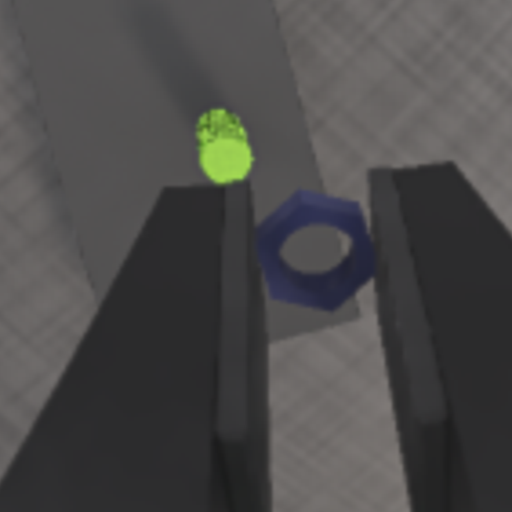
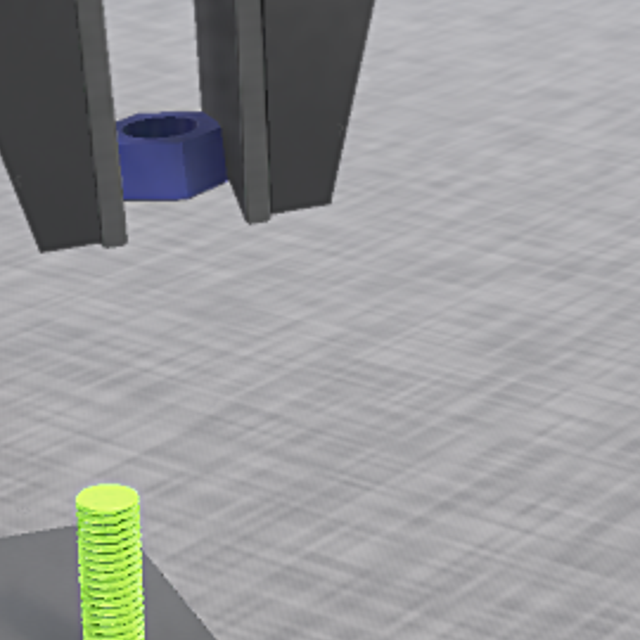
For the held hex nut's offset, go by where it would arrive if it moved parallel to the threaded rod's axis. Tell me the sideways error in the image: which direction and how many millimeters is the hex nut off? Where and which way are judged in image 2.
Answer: Right, 6.3 mm

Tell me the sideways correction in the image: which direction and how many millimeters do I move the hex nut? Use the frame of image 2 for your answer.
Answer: Left, 6.3 mm

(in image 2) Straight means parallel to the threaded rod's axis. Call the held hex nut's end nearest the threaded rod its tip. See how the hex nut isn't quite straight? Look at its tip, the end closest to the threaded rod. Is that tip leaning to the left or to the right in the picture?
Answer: Right
